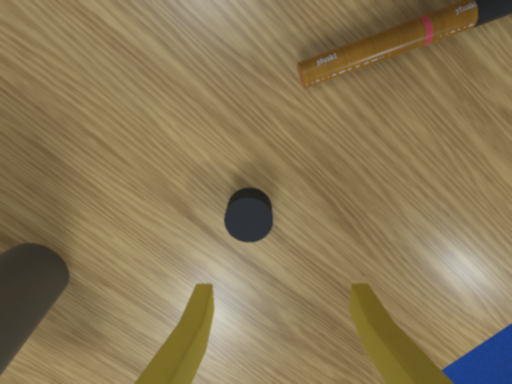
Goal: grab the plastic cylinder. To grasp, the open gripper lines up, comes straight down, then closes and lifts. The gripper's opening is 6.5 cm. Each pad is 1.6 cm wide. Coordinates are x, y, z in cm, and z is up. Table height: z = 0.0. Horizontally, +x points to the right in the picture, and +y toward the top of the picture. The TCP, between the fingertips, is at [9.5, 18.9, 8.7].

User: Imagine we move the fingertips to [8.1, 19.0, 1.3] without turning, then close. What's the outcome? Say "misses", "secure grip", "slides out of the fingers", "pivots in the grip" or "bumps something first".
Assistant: secure grip

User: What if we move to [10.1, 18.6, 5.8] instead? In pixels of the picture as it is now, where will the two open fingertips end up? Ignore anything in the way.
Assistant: [231, 269] and [345, 268]

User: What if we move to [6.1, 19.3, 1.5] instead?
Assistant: [179, 225] and [272, 224]
